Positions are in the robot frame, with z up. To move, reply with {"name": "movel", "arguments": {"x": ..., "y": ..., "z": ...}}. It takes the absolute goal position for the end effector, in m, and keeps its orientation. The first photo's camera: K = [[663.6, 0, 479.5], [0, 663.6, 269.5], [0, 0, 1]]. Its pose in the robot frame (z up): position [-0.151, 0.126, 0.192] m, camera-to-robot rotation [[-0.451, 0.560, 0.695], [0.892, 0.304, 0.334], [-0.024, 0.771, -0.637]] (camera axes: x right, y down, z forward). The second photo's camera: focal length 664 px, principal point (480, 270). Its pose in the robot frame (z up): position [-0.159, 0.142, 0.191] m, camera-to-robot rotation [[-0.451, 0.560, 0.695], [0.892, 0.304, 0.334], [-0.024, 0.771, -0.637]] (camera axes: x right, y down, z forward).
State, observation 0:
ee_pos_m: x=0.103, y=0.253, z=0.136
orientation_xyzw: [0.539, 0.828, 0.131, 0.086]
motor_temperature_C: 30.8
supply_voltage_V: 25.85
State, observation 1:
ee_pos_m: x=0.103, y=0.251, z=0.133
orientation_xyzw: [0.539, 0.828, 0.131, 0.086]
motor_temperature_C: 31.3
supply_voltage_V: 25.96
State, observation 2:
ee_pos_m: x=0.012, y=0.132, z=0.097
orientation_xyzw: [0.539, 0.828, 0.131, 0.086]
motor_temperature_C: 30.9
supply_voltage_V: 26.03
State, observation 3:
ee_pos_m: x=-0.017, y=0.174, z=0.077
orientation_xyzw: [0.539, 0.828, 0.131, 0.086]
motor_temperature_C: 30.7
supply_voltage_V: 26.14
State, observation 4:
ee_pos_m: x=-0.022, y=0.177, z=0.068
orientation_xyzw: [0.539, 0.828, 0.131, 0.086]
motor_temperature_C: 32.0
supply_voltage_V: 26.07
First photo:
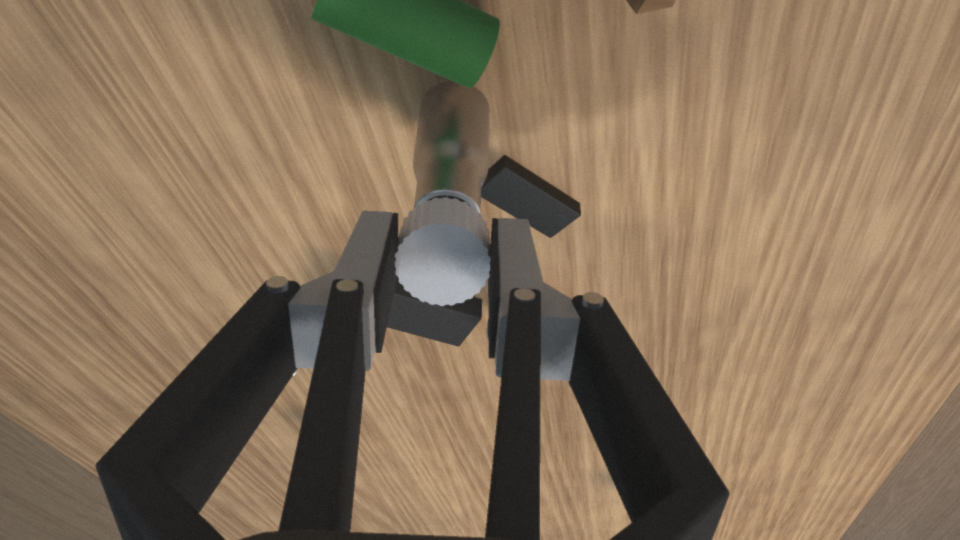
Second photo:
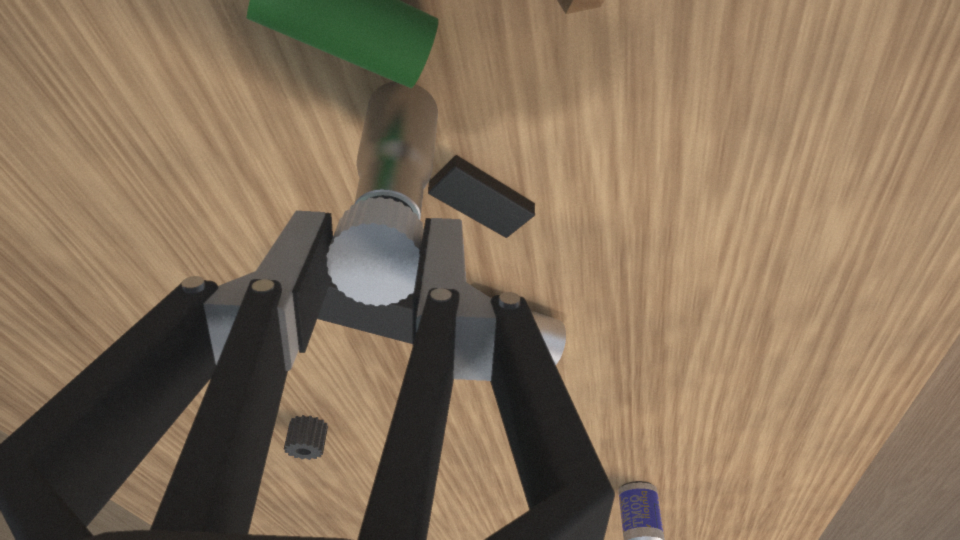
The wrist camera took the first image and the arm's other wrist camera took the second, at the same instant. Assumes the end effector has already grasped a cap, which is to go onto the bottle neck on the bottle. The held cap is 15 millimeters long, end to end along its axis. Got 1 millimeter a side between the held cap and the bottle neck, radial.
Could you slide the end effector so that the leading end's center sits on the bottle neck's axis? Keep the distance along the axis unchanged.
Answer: {"name": "movel", "arguments": {"x": -0.019, "y": 0.178, "z": 0.068}}
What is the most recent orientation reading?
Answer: [0.539, 0.828, 0.131, 0.086]
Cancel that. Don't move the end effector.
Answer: {"name": "movel", "arguments": {"x": -0.022, "y": 0.177, "z": 0.068}}
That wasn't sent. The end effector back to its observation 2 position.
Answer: {"name": "movel", "arguments": {"x": 0.012, "y": 0.132, "z": 0.097}}
